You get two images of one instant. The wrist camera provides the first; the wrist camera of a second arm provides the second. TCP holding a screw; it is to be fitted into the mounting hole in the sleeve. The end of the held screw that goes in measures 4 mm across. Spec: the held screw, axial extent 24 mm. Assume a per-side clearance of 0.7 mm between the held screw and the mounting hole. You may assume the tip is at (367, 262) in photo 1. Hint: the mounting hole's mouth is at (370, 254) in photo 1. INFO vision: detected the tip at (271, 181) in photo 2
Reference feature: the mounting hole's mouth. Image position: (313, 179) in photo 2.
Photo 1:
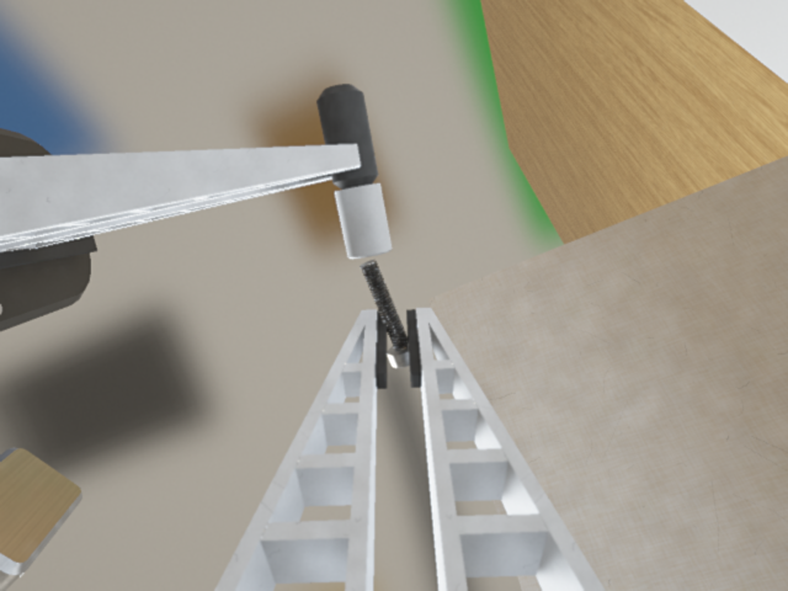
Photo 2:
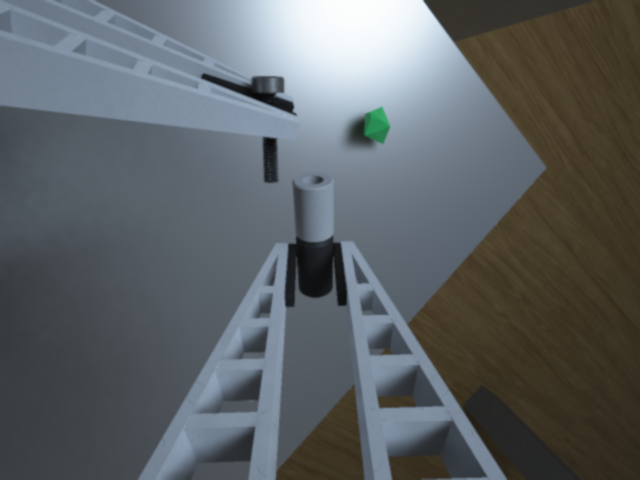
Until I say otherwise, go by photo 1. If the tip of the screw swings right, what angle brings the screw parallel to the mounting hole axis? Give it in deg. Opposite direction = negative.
11.4
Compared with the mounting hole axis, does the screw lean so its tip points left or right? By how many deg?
Left, 11.4°
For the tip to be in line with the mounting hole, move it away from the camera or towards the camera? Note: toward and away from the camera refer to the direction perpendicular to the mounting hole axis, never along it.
Away
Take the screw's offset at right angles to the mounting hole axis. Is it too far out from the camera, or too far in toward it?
Too far in toward the camera, 11 mm.
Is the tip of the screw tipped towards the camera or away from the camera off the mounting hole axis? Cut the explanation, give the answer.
Towards
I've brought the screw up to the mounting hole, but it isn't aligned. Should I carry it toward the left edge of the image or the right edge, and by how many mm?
The right edge, 1 mm
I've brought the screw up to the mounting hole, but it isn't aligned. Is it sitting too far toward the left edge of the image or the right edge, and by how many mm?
The left edge, 1 mm
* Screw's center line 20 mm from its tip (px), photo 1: (401, 344)
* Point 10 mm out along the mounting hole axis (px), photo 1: (378, 295)
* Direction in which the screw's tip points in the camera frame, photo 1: [-0.37, -0.90, -0.25]
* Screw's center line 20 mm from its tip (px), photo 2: (268, 96)
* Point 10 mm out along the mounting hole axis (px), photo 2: (312, 141)
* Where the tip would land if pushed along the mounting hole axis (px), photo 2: (271, 183)
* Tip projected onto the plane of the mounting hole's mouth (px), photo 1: (367, 260)
